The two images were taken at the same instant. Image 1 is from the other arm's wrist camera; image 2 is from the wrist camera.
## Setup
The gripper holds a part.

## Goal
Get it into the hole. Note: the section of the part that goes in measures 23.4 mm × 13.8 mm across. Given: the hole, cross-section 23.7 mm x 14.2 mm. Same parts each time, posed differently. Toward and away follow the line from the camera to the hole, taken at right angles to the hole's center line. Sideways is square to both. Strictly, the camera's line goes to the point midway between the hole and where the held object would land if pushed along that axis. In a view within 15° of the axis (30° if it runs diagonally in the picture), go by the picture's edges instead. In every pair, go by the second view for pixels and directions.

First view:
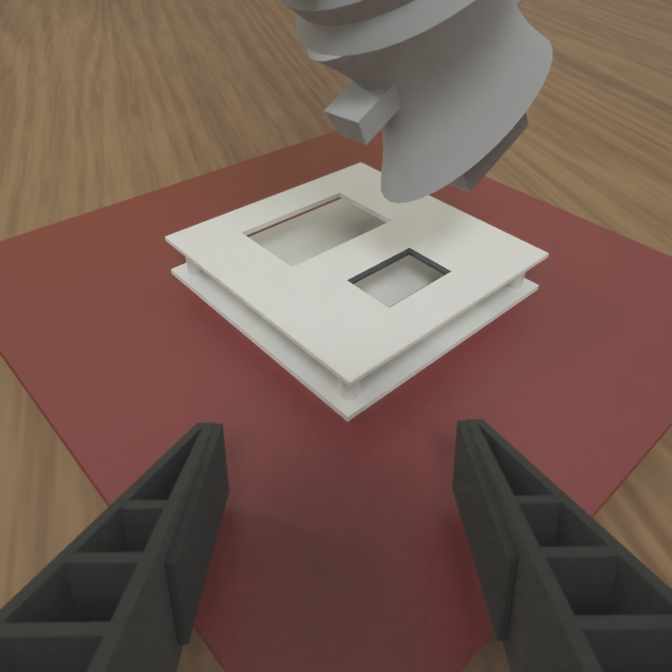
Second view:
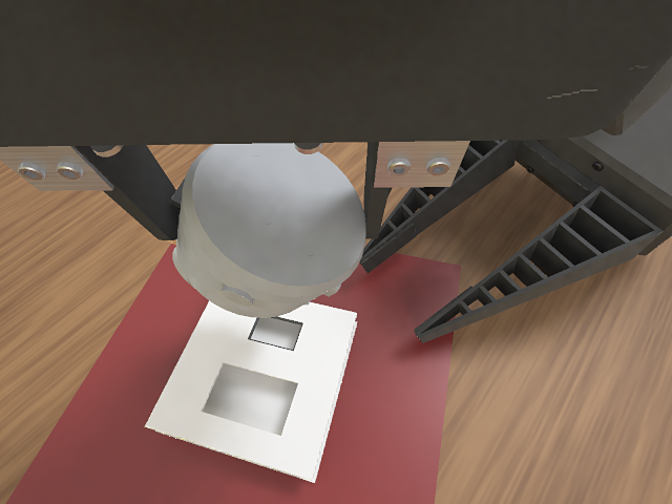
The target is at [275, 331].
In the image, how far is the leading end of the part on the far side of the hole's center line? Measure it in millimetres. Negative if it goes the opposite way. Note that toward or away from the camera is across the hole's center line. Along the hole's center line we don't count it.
17
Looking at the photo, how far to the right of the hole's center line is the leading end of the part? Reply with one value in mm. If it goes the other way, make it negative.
-9
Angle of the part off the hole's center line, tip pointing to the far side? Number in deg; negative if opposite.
27
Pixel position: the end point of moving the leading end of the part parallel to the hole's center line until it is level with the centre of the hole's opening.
[247, 314]

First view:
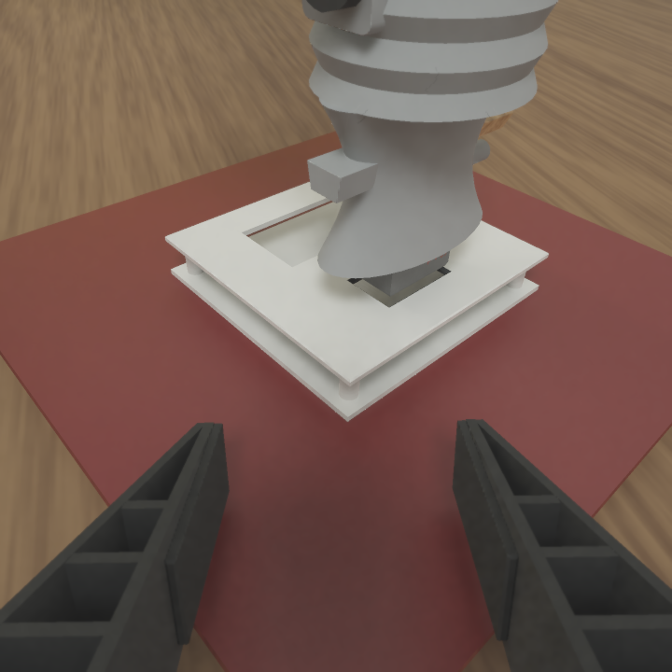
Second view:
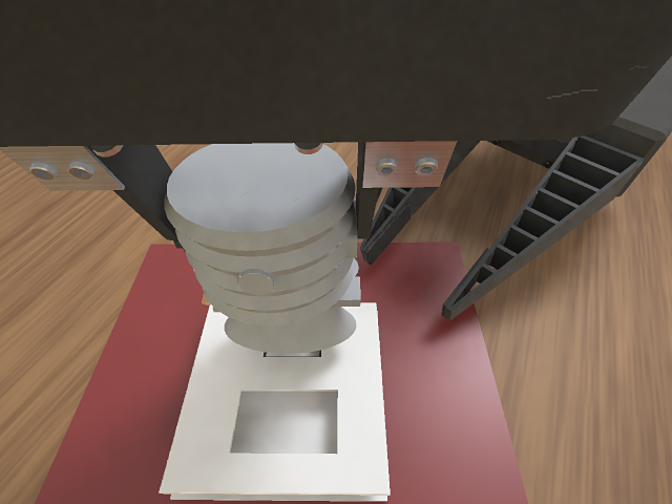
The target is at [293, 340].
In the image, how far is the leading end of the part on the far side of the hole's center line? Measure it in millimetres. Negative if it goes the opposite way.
0
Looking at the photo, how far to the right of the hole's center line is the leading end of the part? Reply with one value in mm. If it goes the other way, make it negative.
0
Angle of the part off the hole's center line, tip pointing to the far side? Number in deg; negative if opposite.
0
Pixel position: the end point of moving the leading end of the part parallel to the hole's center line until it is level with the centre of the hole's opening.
[293, 340]

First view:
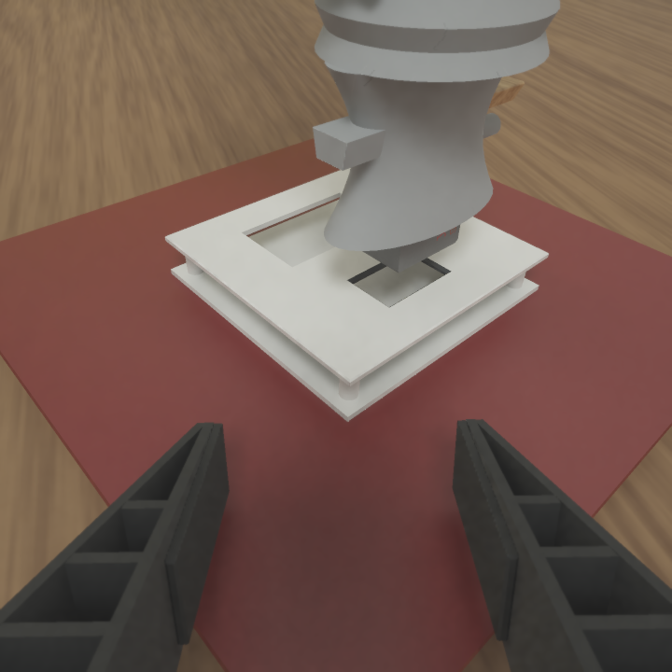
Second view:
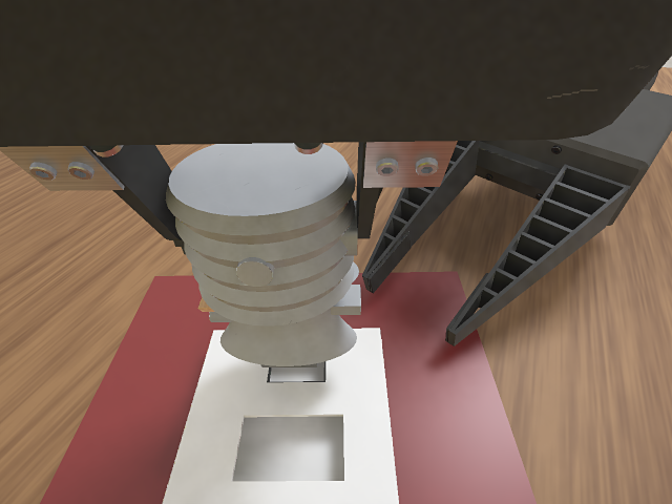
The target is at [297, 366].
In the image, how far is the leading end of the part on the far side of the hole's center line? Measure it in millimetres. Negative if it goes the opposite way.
1
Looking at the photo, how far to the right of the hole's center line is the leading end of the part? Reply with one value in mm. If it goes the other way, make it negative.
-2
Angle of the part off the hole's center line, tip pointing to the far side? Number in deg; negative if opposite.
1
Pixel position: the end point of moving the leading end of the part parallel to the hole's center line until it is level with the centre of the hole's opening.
[293, 365]

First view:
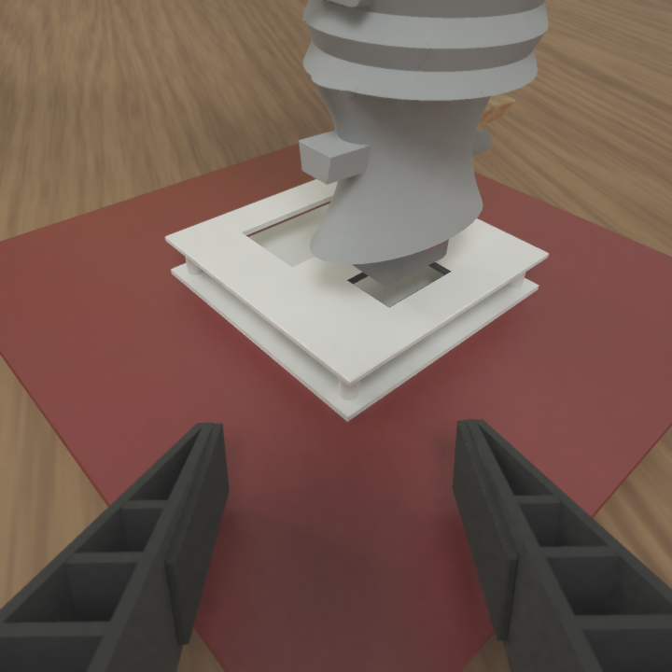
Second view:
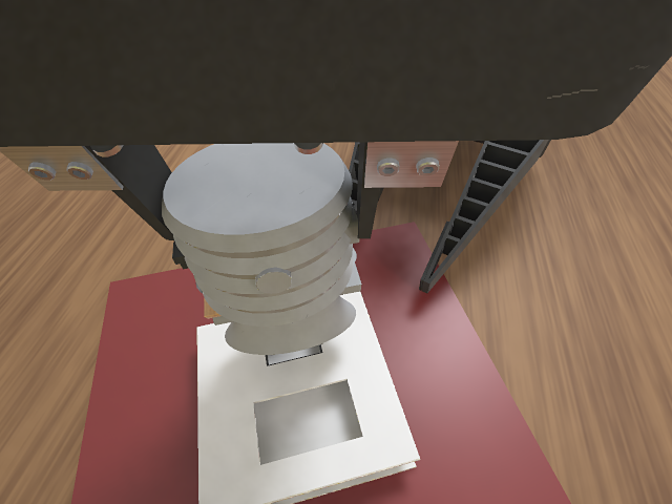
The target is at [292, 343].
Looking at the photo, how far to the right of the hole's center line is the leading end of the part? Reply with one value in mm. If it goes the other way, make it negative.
2
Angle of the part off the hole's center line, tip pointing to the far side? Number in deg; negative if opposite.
0
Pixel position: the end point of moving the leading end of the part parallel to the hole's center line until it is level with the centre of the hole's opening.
[296, 342]

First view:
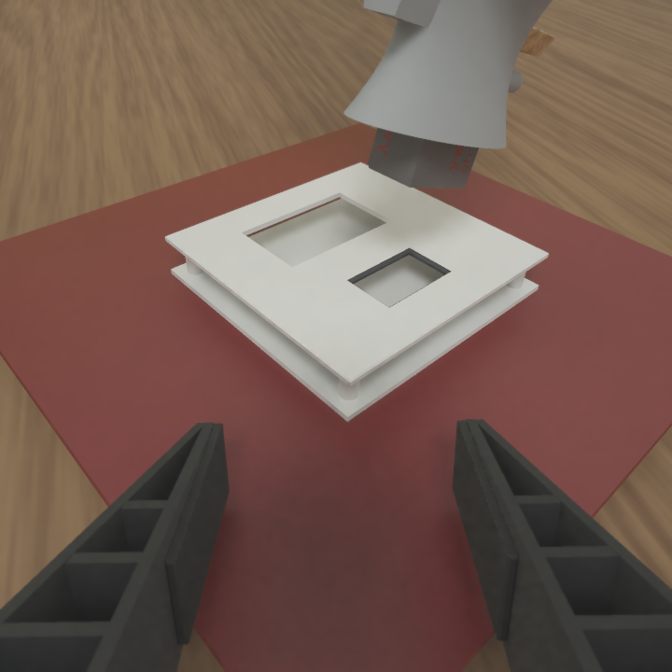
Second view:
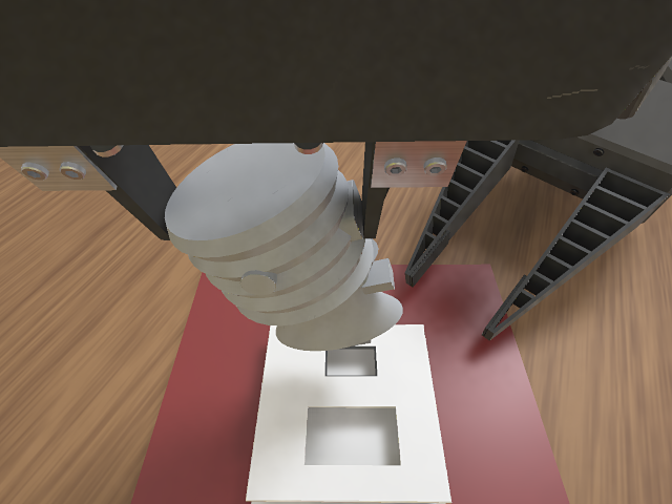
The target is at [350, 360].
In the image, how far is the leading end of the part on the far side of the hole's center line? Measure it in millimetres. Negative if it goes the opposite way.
-1
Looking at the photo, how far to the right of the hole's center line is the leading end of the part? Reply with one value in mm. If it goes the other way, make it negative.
-3
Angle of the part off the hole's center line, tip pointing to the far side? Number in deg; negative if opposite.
1
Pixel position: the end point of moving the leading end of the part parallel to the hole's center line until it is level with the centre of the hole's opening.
[345, 361]
